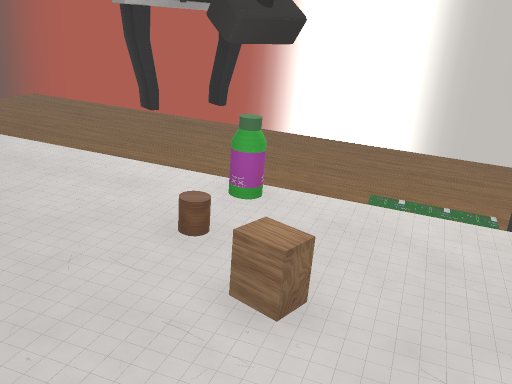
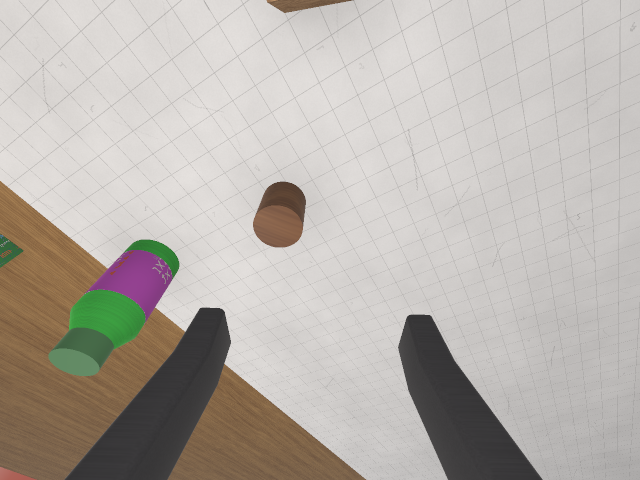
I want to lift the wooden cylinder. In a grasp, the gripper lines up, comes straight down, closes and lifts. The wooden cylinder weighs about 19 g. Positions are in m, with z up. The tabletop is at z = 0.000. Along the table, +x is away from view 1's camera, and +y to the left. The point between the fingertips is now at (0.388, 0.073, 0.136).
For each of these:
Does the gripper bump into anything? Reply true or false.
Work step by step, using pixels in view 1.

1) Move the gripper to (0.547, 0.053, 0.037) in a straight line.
Path of the gripper's tip: (185, 105) to (216, 162)
Height above the table: 0.136 m to 0.037 m
After 0.133 m, a finger hits the bottle at (235, 142).
Answer: true
